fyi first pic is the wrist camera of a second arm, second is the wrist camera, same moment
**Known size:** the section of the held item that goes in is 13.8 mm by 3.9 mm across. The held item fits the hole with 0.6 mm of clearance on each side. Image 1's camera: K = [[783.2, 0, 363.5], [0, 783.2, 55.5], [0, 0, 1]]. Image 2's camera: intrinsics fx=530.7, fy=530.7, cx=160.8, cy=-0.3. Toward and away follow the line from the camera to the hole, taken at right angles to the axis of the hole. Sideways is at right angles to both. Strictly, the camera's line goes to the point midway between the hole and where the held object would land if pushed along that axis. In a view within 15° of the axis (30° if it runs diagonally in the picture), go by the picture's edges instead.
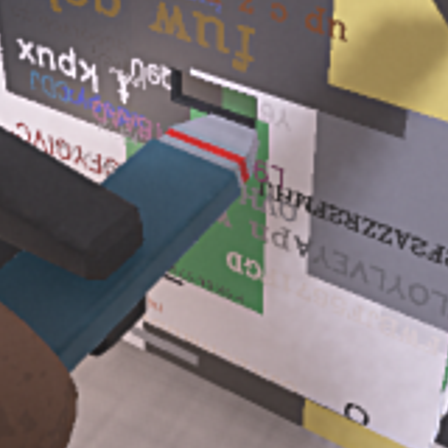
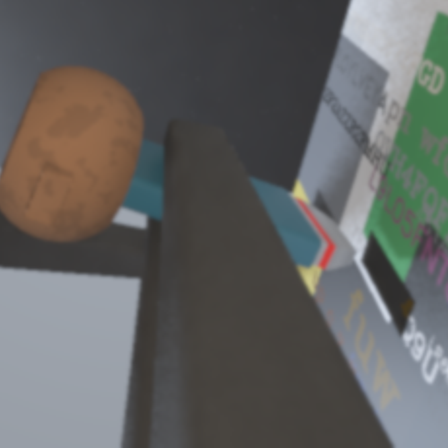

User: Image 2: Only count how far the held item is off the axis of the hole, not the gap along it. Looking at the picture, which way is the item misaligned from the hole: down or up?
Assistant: Up

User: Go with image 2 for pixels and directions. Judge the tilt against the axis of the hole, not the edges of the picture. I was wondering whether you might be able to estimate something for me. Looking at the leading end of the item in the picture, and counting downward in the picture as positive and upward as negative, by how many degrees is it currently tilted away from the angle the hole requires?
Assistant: +6°

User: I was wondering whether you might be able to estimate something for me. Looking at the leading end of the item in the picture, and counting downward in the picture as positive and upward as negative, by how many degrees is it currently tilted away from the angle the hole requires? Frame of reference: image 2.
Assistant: +6°

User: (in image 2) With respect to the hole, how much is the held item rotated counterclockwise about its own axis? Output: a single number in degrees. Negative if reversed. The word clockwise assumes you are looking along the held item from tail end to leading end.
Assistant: 5

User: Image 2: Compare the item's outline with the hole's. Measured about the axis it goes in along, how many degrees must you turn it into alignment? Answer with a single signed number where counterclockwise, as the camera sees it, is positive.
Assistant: -5 degrees

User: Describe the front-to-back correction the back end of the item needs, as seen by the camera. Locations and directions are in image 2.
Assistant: Leaning away from the camera

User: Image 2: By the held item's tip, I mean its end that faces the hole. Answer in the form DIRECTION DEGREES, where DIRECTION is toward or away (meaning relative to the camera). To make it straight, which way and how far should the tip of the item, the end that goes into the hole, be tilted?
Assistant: toward 11

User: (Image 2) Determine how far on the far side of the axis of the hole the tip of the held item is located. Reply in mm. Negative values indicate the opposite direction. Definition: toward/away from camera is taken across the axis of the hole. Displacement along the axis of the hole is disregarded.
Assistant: 6

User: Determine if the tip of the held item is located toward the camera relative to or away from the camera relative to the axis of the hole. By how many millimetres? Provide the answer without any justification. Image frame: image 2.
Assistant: 6 mm away

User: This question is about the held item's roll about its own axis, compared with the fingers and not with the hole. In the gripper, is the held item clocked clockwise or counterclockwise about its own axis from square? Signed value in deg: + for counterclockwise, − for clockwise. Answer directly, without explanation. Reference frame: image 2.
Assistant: 4
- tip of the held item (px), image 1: (235, 128)
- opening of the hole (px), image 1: (212, 99)
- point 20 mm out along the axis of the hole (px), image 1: (127, 164)
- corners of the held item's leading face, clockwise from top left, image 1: (211, 113), (256, 130), (259, 143), (214, 126)
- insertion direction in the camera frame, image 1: [0.42, -0.40, 0.81]
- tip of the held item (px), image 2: (341, 241)
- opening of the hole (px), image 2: (385, 279)
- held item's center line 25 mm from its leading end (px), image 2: (208, 196)
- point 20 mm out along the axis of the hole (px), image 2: (260, 255)
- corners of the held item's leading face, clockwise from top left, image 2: (333, 220), (357, 251), (351, 264), (327, 232)
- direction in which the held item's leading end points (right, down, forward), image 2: [0.91, 0.37, 0.19]
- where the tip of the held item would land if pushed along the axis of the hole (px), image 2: (368, 246)
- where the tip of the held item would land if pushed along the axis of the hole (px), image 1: (251, 114)
